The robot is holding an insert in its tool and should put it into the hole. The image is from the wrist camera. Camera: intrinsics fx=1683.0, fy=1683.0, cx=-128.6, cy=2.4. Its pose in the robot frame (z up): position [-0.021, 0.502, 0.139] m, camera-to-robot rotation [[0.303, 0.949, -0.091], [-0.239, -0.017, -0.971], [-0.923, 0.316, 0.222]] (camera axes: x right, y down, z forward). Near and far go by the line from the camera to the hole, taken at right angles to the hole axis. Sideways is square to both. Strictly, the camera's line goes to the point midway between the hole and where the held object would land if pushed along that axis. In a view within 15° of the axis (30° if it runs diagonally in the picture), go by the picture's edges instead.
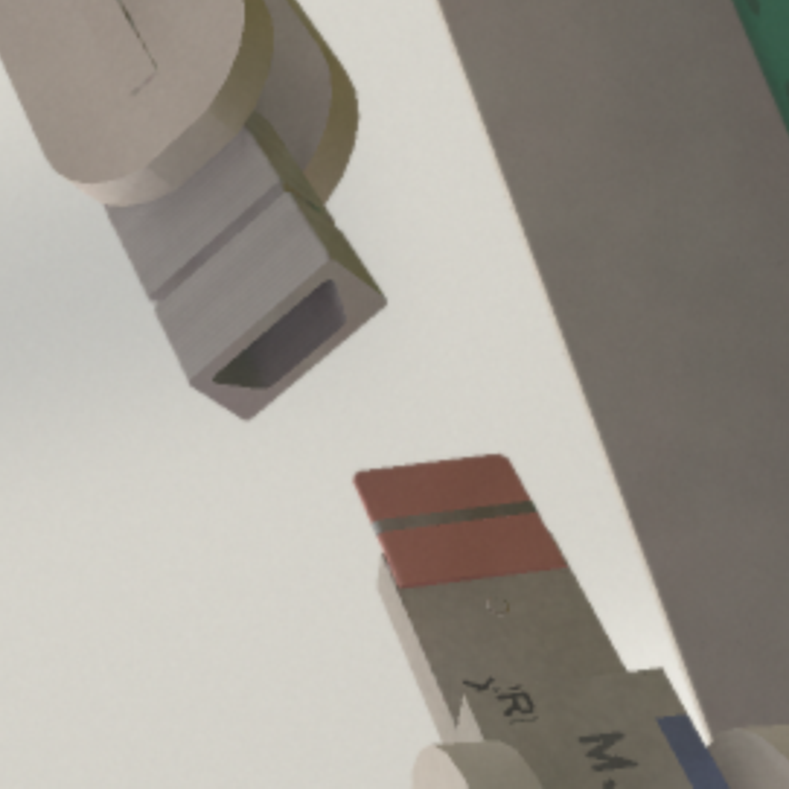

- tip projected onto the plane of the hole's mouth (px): [375, 399]
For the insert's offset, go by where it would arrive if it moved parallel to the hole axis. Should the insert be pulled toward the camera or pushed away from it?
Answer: pulled
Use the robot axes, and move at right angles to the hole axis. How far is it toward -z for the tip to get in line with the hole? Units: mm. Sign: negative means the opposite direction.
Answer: -4
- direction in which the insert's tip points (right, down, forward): [-0.09, -0.52, 0.85]
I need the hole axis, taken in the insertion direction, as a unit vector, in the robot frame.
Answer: [-0.62, -0.76, 0.19]
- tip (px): [426, 482]
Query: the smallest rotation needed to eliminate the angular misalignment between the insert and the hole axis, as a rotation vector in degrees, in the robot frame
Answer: [-4, 3, -2]
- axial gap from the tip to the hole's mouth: 8 mm
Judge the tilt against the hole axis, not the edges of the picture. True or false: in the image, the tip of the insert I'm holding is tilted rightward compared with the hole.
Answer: True
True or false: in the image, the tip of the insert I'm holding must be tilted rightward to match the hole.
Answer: False
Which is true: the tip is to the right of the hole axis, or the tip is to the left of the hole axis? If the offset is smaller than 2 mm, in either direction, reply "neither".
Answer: right
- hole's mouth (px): [288, 342]
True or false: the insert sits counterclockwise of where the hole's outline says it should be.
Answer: False.
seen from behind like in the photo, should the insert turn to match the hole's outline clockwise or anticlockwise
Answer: anticlockwise
